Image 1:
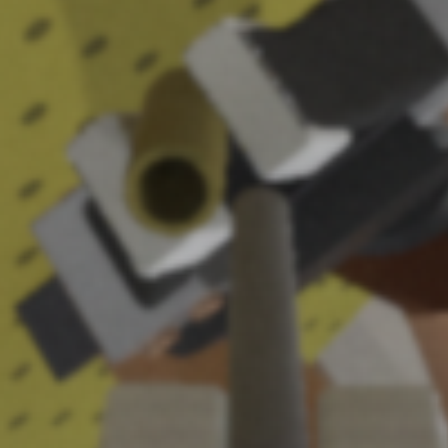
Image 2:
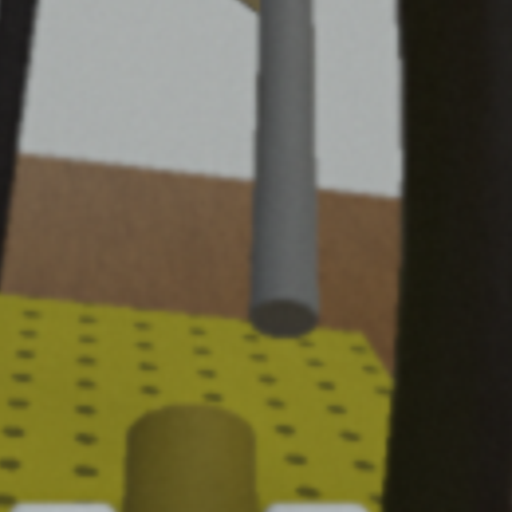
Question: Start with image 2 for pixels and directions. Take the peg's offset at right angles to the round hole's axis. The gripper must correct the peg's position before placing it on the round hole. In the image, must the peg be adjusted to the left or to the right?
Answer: To the left

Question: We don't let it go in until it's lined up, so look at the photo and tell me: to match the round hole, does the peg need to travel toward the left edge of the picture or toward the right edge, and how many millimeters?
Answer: Toward the left edge, 7.7 mm

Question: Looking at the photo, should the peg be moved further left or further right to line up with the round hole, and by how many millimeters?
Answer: Further left, 7.7 mm

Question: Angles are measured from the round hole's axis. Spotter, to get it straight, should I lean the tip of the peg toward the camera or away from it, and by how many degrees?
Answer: Away from the camera, 1.7°

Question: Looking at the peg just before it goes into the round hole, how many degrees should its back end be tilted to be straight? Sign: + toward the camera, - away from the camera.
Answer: +1.7°

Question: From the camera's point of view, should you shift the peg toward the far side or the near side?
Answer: The far side

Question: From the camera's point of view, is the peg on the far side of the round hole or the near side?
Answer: The near side

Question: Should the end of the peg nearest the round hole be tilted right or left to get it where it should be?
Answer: right

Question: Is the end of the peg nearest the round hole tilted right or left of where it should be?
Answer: left
